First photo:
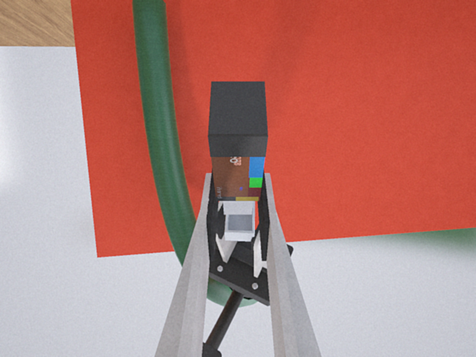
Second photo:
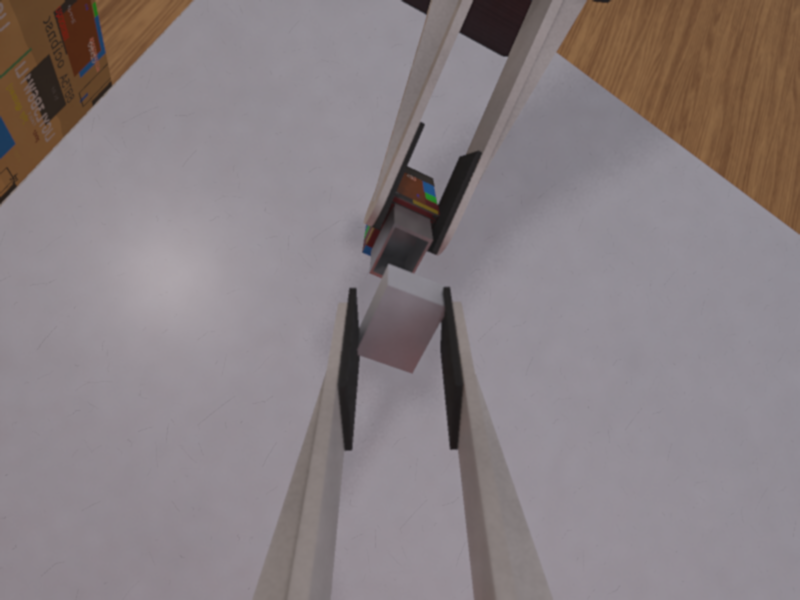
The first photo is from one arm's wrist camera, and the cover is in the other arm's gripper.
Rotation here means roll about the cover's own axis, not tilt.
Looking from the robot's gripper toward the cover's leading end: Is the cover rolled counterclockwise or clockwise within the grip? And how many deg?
Clockwise, 23.6 degrees
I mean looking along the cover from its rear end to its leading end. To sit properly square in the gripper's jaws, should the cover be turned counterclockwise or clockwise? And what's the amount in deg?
Counterclockwise, 23.6 degrees
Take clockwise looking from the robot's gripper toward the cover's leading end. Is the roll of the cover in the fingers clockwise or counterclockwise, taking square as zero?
Clockwise
